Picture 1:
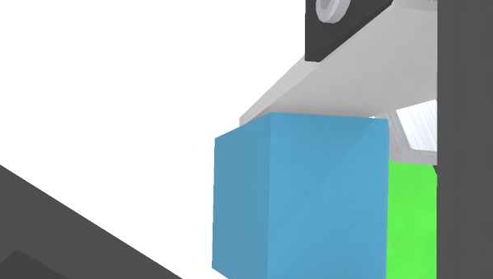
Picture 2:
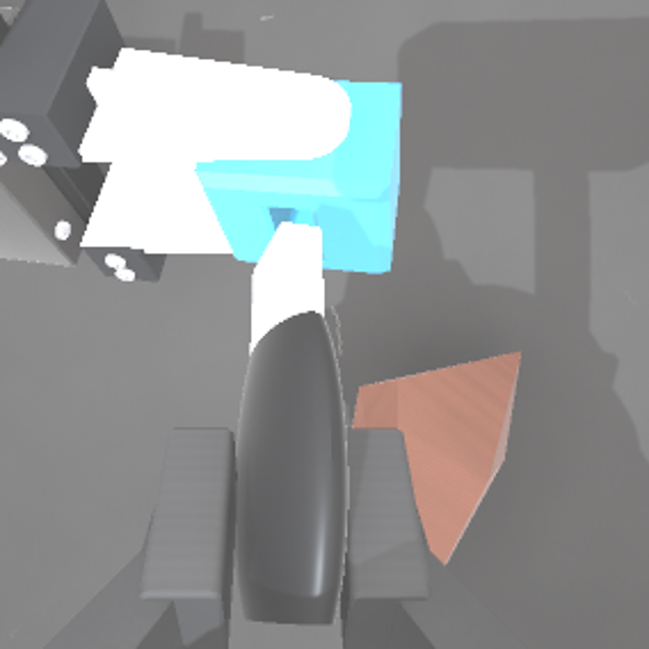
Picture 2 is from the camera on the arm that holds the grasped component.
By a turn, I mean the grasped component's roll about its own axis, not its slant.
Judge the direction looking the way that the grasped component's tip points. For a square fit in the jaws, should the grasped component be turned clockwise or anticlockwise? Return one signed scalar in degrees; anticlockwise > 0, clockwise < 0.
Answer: 17
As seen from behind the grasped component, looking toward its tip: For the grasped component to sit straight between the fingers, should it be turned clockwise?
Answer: no
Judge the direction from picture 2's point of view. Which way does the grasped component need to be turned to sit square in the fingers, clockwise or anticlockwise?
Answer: anticlockwise
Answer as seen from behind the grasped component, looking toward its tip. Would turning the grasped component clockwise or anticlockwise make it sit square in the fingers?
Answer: anticlockwise
